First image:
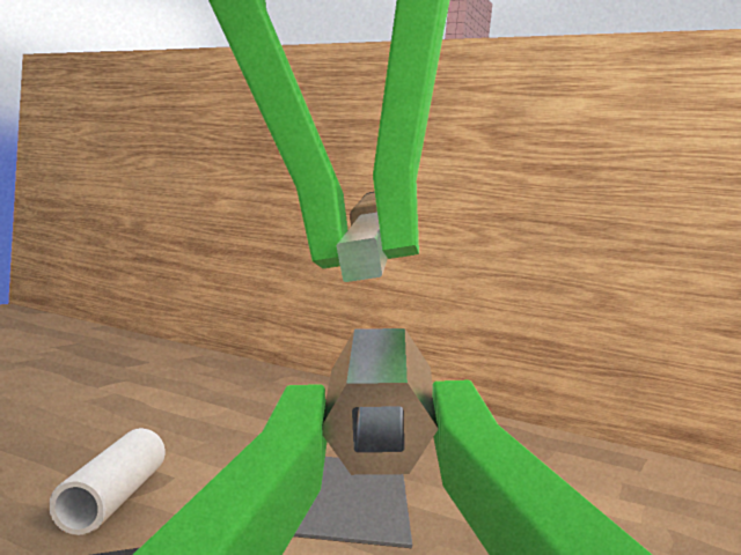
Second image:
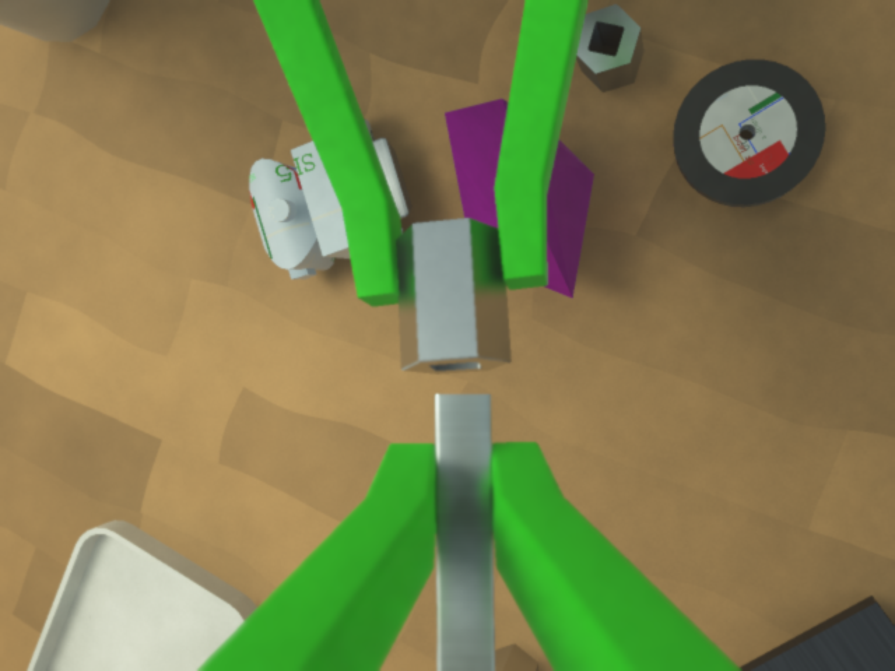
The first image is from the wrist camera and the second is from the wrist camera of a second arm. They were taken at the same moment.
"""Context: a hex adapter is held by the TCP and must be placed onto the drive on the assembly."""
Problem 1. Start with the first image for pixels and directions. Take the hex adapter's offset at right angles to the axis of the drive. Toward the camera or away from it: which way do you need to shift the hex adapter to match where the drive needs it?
Toward

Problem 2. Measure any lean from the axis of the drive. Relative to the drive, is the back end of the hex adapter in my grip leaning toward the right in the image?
Yes

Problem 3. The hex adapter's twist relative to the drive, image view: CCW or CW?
CW

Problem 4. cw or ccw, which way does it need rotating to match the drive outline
ccw

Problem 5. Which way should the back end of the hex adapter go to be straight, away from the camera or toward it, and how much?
Toward the camera, 3.2 degrees.

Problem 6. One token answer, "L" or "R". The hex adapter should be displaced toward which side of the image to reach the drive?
L

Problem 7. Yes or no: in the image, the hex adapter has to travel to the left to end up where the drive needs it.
Yes

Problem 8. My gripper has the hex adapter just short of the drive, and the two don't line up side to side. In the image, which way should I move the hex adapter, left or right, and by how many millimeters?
Left, 12 mm
